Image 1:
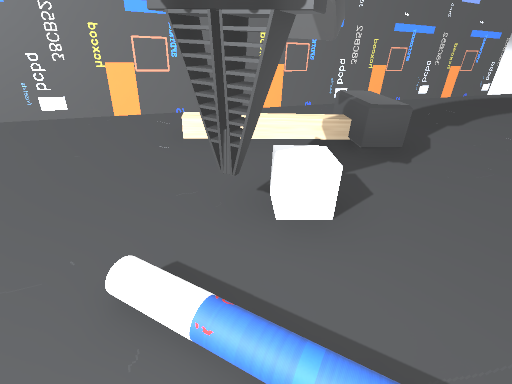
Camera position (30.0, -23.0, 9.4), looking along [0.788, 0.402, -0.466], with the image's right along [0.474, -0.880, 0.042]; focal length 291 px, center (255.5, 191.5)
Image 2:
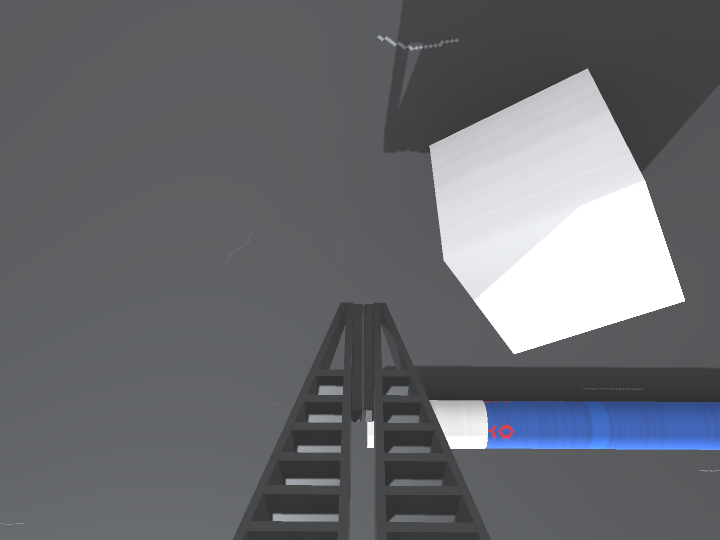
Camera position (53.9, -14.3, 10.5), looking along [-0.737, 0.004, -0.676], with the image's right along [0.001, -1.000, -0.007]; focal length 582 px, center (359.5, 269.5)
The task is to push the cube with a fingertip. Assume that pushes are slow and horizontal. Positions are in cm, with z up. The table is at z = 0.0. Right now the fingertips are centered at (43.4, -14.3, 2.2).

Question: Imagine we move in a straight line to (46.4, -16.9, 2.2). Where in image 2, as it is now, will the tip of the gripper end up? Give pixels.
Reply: (498, 214)

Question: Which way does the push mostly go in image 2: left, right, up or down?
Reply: right

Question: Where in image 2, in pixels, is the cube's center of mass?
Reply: (549, 218)

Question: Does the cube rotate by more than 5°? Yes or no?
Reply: Yes
